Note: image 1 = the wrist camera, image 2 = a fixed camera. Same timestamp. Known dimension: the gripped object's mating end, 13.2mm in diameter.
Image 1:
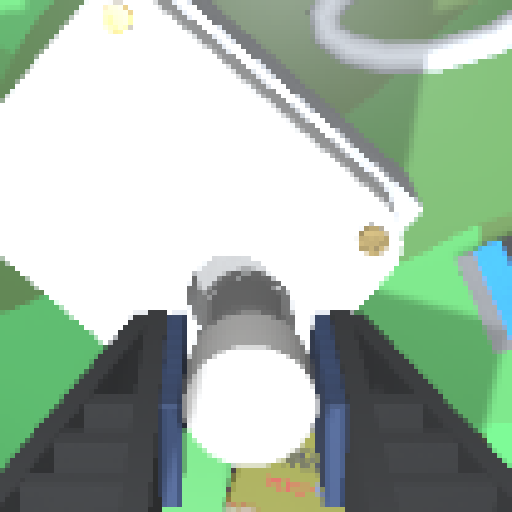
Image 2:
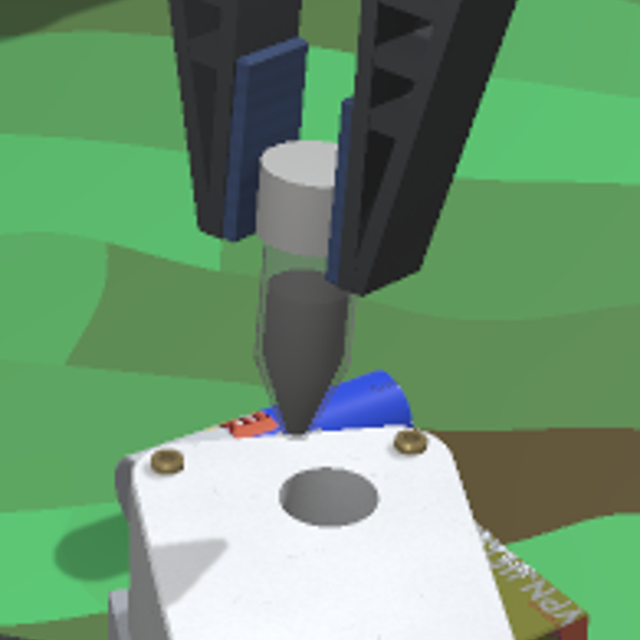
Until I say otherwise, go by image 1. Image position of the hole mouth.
(232, 296)
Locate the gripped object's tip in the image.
(245, 282)
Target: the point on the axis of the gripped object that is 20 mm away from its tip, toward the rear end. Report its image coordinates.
(247, 336)
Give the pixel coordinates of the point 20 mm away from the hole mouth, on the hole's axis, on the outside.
(223, 327)
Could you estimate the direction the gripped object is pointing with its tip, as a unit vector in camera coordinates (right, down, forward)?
[0.00, -0.35, 0.94]
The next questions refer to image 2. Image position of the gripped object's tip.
(295, 436)
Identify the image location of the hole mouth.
(328, 497)
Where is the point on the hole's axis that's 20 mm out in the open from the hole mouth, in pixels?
(333, 380)
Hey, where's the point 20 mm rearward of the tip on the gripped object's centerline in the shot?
(307, 305)
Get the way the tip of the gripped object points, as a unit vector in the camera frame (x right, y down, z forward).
[-0.11, 0.91, 0.39]
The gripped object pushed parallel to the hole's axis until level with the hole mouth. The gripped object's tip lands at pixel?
(292, 505)
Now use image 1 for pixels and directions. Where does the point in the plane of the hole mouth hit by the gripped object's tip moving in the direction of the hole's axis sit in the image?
(248, 266)
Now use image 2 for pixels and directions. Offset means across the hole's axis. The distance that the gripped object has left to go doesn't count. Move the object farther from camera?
Yes
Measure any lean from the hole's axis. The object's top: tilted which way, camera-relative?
Away from the camera.
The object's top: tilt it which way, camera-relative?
Toward the camera.
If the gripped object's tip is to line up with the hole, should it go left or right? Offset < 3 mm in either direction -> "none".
right
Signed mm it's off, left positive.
5.0 mm
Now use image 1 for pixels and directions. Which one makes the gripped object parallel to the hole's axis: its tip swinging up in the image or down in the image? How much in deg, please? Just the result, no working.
9 deg down
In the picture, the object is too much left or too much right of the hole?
Too much right
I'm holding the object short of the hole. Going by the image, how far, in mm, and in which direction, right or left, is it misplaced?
2.6 mm, right
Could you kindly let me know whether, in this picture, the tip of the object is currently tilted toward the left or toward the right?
The tip is tilted toward the left.
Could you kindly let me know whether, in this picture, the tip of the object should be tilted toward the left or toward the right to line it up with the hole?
The tip should be tilted toward the right.
